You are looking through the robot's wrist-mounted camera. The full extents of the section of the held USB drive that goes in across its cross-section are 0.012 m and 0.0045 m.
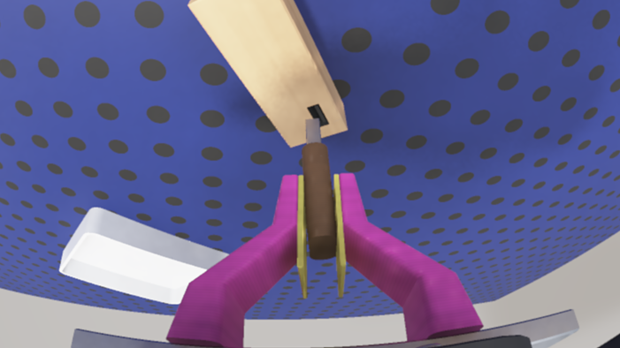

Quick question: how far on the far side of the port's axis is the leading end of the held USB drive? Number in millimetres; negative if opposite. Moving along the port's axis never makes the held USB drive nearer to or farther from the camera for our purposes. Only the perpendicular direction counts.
-9.7

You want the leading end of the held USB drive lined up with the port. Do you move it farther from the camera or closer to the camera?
Farther

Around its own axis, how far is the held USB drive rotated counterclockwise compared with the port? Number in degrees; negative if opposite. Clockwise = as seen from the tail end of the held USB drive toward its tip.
-20.5

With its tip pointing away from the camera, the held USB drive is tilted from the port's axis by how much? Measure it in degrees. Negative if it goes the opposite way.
0.0

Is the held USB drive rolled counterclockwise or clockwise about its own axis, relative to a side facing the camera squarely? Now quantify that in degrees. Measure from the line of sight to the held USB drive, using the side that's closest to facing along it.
1.7 degrees clockwise
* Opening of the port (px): [318, 116]
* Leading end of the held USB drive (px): [312, 130]
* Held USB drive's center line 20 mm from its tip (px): [316, 181]
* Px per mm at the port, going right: 2.6
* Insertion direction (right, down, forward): [-0.11, -0.83, 0.55]
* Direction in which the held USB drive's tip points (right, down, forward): [-0.11, -0.83, 0.55]
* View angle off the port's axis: 45.5 degrees
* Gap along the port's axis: 16.1 mm
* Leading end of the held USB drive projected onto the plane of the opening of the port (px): [310, 98]
